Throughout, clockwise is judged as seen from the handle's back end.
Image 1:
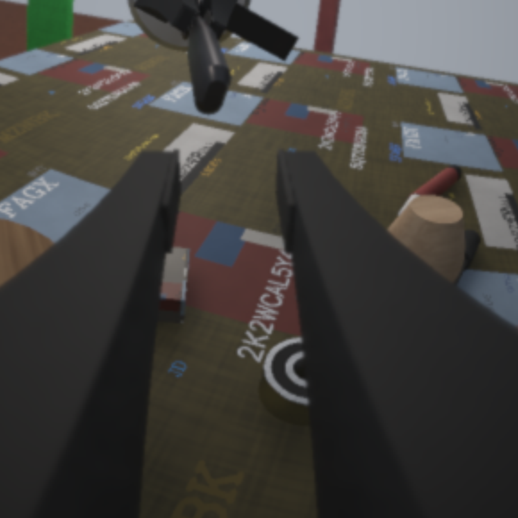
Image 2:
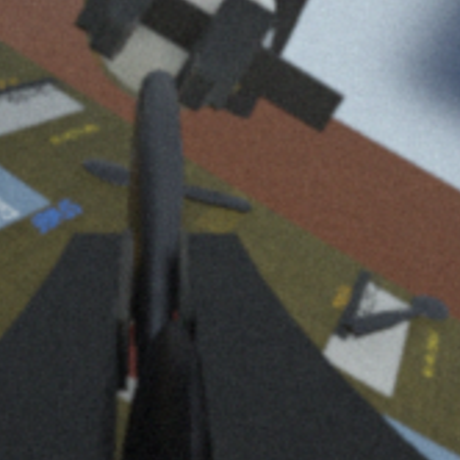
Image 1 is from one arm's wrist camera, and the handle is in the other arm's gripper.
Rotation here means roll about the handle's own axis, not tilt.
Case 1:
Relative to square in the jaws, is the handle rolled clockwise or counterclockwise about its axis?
Clockwise
